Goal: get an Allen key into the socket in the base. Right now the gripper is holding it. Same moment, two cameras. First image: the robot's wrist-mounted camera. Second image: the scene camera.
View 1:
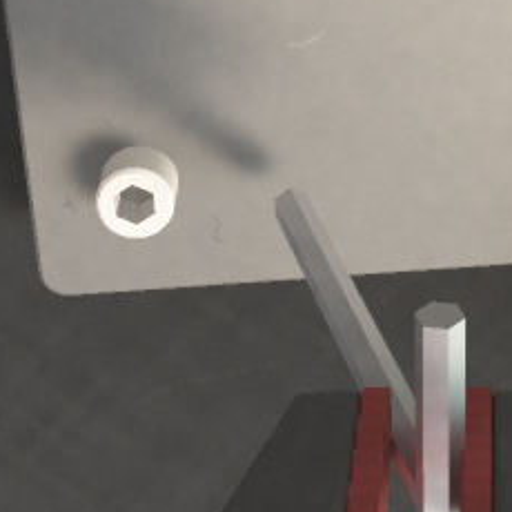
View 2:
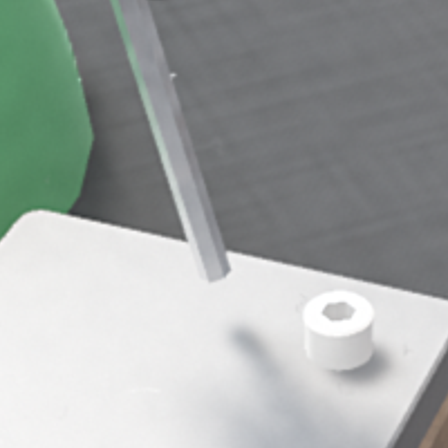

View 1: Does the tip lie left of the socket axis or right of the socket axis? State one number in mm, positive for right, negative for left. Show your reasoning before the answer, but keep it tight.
Tip at [289, 203], socket at [134, 204]
Gap along the axis ≈ 0.6 mm
Pushed straight in, it lands at [290, 200]
Its miss has a component of 153.9 px right
Scale that way ≈ 9.8 px/mm
Offset = 153.9 / 9.8 = 15.7 mm
Final answer: 15.7
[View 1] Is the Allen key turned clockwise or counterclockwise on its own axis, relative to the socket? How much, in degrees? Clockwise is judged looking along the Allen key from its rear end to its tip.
clockwise, 1°
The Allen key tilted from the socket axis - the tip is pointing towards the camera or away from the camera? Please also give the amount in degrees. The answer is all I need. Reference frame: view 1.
0°
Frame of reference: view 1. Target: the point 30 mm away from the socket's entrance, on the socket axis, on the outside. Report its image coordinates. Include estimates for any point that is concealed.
[98, 366]
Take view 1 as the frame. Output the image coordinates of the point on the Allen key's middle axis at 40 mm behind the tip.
[407, 435]
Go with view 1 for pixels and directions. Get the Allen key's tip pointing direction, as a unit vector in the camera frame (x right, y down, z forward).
[-0.35, -0.36, 0.87]
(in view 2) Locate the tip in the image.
[216, 275]
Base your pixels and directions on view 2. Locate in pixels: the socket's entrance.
[338, 311]
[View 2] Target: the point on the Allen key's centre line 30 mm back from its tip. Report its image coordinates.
[143, 46]
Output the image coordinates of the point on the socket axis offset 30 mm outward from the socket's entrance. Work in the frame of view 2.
[330, 94]
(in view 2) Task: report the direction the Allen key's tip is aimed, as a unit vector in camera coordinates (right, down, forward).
[0.21, 0.80, 0.56]
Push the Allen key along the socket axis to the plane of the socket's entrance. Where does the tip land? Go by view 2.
[216, 279]
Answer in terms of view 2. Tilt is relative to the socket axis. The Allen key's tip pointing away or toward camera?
toward
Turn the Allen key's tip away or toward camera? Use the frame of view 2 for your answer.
away
